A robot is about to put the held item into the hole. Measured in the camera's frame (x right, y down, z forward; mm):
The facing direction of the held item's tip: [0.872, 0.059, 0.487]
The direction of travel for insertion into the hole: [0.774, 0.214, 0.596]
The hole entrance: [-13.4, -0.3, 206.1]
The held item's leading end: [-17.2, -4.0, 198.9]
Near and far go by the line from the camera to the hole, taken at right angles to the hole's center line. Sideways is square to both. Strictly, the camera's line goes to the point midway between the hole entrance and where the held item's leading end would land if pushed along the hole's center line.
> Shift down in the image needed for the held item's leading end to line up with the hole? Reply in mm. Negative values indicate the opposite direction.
2.5

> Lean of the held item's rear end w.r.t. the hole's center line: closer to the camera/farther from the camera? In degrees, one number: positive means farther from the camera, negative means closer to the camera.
7

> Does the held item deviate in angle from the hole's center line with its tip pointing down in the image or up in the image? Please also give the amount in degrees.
10° up

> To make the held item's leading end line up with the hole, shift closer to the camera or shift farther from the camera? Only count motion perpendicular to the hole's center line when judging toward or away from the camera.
Farther
